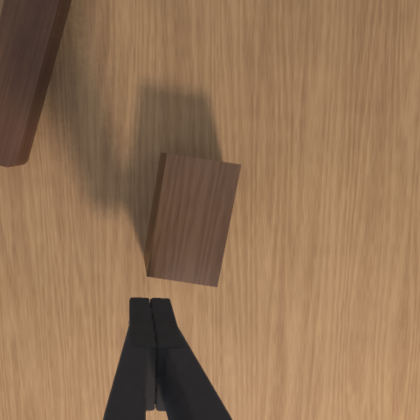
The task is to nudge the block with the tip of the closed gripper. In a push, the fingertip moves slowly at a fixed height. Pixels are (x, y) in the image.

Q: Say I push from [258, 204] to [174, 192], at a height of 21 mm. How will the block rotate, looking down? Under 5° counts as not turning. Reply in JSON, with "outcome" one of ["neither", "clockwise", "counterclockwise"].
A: {"outcome": "counterclockwise"}
